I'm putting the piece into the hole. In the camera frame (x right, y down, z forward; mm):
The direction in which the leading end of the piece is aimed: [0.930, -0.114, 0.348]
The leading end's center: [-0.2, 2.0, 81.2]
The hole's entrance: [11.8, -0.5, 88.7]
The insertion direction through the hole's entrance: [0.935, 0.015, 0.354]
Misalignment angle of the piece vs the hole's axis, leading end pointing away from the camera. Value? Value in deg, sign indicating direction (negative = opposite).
0
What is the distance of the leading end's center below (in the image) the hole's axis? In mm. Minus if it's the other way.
2.7
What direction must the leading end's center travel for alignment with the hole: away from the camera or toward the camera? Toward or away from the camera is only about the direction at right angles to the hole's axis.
away
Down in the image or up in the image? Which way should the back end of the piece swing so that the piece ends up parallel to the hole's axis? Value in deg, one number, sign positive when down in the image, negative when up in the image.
-7
